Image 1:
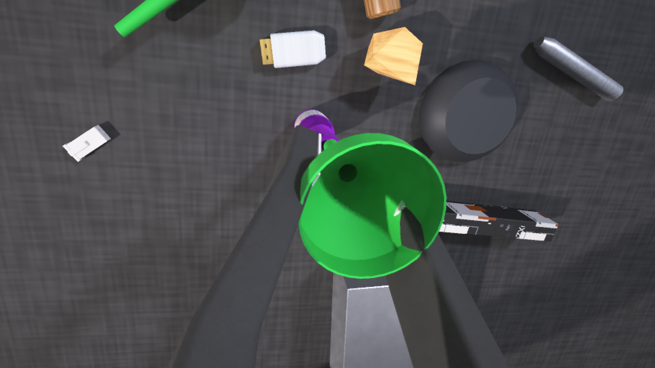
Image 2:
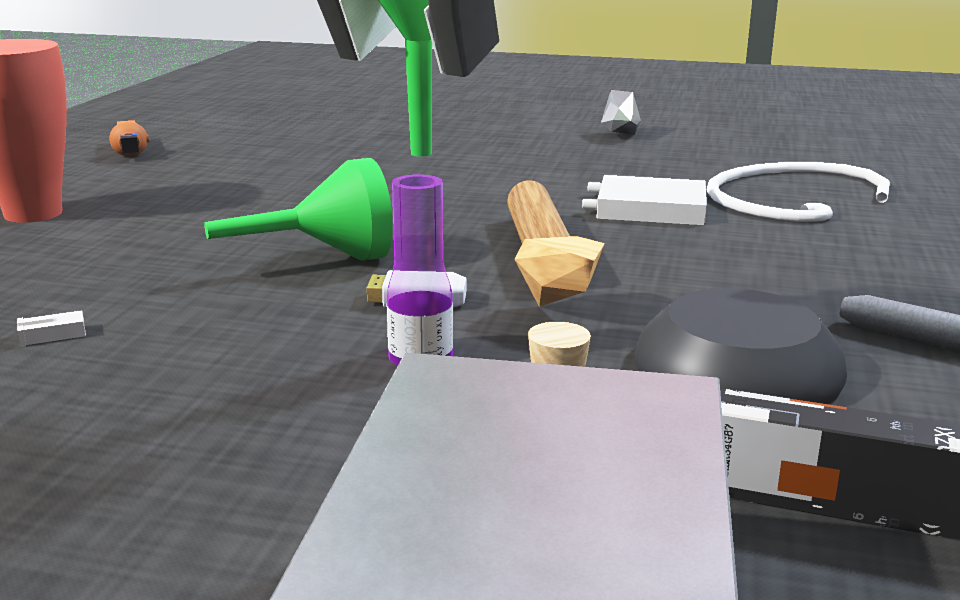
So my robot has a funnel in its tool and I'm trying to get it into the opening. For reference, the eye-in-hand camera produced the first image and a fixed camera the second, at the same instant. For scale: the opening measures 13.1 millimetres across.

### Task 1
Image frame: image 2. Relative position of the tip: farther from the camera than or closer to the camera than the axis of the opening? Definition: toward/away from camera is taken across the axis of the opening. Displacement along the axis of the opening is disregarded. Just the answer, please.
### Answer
farther
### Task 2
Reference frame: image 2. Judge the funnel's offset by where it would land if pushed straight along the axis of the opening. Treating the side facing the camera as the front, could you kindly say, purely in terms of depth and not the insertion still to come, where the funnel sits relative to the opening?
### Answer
Behind it
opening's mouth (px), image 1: x=327, y=151
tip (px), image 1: x=330, y=146
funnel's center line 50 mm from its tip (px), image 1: x=352, y=180
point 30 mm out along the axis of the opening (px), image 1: x=337, y=168
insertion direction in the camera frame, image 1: [-0.17, -0.35, 0.92]
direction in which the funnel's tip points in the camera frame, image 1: [-0.16, -0.37, 0.91]
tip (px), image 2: x=421, y=153
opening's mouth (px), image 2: x=417, y=181
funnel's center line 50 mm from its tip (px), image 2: x=417, y=13
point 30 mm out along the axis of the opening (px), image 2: x=415, y=99
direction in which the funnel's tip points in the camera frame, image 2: [0.00, 0.91, 0.41]
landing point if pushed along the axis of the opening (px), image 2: x=421, y=177
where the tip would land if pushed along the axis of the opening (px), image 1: x=328, y=142
